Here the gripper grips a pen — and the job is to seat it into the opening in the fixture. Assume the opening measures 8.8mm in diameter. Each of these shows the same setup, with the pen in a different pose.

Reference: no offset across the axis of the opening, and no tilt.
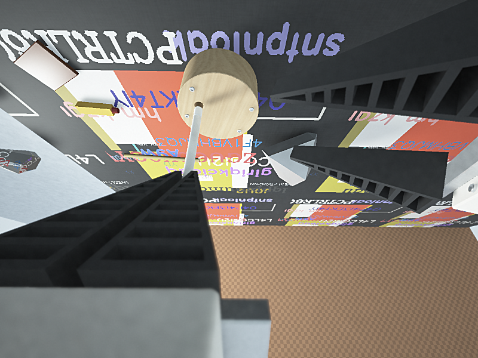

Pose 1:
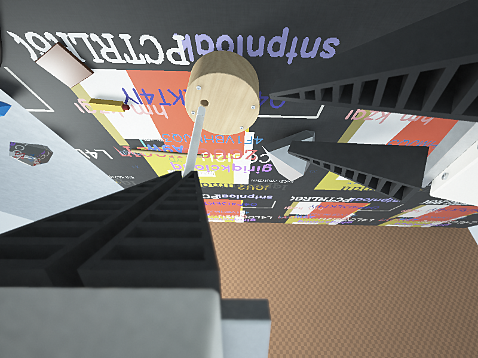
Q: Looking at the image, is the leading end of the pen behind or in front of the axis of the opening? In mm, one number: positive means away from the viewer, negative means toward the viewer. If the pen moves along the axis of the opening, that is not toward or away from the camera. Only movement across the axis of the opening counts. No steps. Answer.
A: -9.4
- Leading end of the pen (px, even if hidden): (202, 108)
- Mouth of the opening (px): (204, 103)
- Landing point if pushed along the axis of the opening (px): (204, 96)

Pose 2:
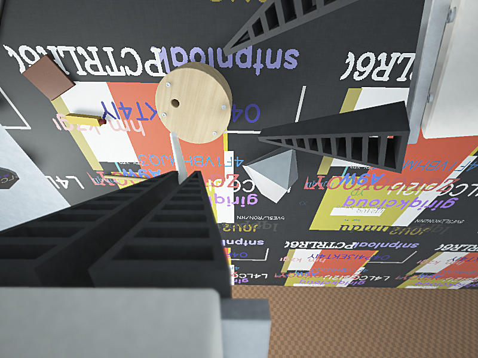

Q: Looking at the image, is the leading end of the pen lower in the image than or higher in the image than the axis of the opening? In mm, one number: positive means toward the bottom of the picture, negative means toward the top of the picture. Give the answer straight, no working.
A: 27.3
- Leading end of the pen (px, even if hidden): (173, 134)
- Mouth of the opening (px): (175, 103)
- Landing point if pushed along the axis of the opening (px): (178, 126)

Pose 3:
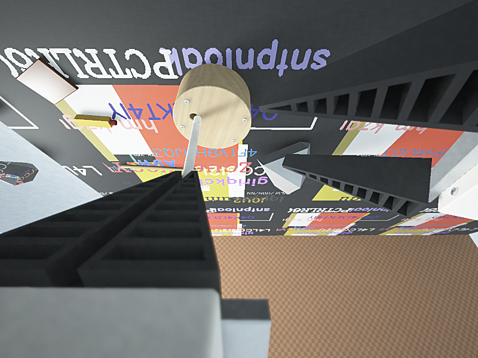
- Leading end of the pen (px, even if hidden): (197, 118)
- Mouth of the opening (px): (194, 117)
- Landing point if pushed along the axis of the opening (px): (197, 117)

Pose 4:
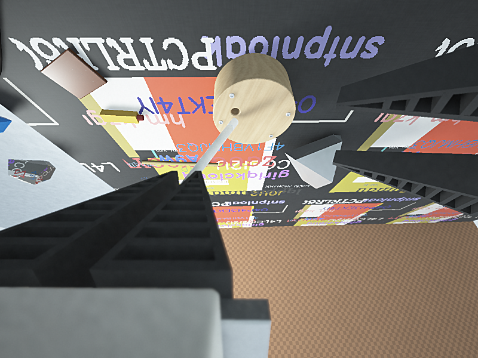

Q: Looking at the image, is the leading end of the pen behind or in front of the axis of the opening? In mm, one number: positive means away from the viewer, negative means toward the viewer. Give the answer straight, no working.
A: 8.0
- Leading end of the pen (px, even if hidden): (235, 120)
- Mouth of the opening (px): (235, 112)
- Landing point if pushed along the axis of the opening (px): (235, 118)

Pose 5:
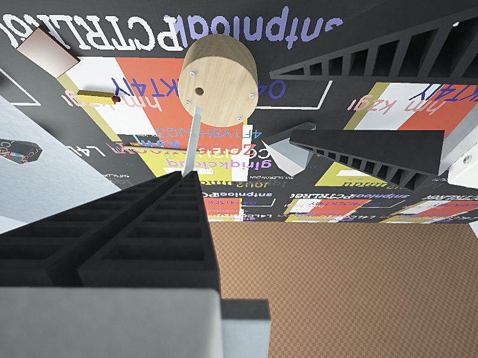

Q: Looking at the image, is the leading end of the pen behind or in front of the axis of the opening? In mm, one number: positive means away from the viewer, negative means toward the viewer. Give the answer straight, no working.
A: 5.3
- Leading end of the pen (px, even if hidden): (198, 108)
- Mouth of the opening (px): (199, 91)
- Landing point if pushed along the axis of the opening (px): (200, 96)

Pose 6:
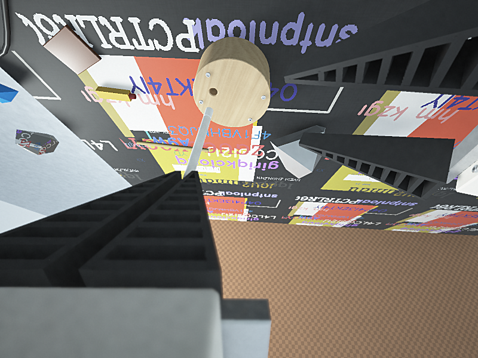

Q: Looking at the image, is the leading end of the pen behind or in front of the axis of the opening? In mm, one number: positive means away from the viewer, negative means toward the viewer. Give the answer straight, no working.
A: 1.8
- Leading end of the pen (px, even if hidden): (209, 109)
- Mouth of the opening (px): (213, 92)
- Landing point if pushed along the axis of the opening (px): (213, 93)

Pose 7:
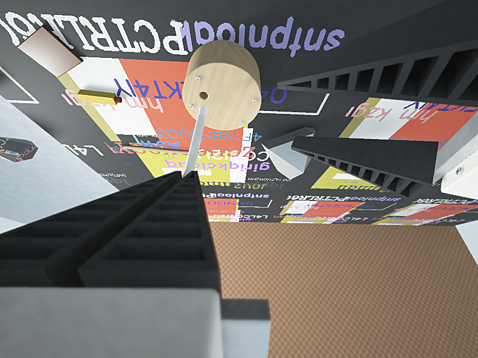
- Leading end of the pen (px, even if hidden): (203, 107)
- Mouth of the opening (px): (203, 95)
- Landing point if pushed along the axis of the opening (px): (205, 96)
